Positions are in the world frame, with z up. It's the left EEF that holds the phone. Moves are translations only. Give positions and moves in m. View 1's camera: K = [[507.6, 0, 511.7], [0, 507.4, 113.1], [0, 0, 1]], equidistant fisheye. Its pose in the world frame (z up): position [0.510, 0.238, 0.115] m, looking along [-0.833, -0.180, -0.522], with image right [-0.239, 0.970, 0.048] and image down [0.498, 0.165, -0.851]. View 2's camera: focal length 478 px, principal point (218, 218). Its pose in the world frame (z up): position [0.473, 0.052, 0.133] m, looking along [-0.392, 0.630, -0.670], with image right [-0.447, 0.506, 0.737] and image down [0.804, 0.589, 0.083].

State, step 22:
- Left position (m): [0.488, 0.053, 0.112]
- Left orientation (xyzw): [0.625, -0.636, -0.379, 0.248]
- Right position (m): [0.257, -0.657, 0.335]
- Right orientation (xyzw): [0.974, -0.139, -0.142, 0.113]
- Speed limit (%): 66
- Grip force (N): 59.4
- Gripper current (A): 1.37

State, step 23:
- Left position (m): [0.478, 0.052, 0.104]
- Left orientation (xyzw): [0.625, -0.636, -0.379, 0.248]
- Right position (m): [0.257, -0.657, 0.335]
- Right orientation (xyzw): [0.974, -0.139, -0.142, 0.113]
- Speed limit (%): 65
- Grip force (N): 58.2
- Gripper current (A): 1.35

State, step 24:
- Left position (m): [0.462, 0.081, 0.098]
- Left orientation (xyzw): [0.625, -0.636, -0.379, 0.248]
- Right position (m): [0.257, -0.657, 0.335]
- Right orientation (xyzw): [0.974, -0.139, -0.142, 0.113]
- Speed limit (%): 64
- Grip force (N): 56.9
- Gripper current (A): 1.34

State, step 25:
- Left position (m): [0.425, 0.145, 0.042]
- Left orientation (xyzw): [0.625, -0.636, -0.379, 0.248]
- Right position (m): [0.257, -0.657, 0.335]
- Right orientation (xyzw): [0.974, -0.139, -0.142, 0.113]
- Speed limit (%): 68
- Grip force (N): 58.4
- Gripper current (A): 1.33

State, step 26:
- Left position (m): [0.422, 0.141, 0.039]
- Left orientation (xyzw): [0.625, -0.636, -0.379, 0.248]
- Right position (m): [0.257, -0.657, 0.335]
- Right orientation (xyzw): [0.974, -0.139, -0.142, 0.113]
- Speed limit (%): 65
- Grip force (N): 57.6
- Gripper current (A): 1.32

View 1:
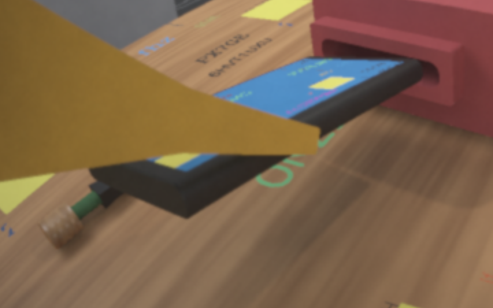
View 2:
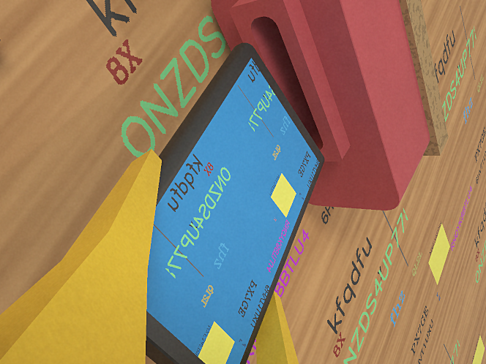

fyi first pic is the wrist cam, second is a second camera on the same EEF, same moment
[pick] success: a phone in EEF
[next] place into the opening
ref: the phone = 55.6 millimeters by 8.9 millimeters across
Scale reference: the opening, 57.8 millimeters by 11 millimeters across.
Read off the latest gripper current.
1.32 A
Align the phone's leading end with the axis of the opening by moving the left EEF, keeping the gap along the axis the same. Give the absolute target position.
[0.422, 0.140, 0.037]
